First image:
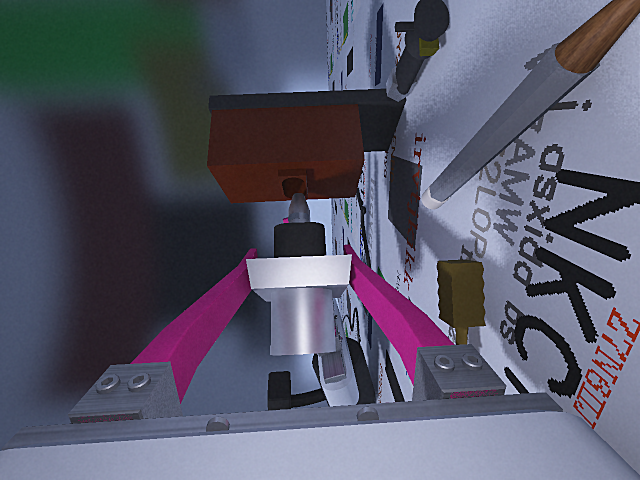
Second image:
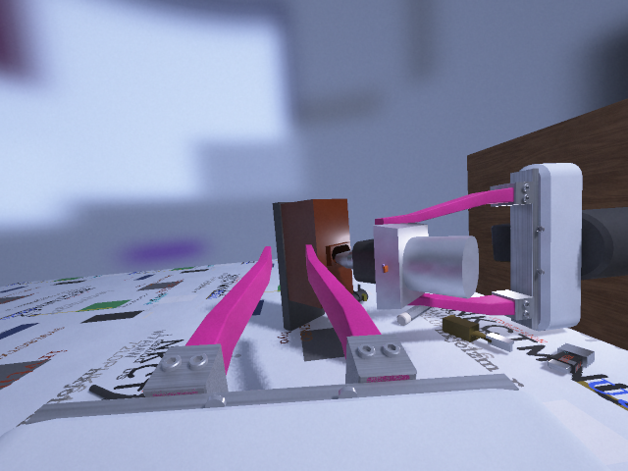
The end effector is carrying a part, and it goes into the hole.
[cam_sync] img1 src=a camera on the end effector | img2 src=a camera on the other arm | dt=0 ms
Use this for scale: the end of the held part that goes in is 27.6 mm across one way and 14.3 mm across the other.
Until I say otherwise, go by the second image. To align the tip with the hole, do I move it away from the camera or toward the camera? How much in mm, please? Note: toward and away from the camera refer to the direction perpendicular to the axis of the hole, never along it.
Away, 6.3 mm
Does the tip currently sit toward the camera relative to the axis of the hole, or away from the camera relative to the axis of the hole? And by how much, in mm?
Toward, 6.3 mm
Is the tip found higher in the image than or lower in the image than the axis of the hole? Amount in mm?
Lower, 3.8 mm
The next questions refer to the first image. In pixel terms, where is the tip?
(298, 197)
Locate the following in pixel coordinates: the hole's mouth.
(294, 188)
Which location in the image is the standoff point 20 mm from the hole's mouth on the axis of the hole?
(295, 216)
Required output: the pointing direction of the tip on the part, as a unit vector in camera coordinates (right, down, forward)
[-0.05, -0.94, 0.33]
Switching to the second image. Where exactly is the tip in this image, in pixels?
(340, 257)
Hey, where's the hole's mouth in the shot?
(341, 253)
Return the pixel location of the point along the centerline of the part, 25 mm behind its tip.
(364, 259)
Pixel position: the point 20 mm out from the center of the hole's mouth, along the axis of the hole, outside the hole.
(360, 254)
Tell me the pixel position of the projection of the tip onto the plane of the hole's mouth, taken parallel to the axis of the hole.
(337, 257)
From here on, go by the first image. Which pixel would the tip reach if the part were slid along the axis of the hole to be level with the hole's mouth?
(298, 193)
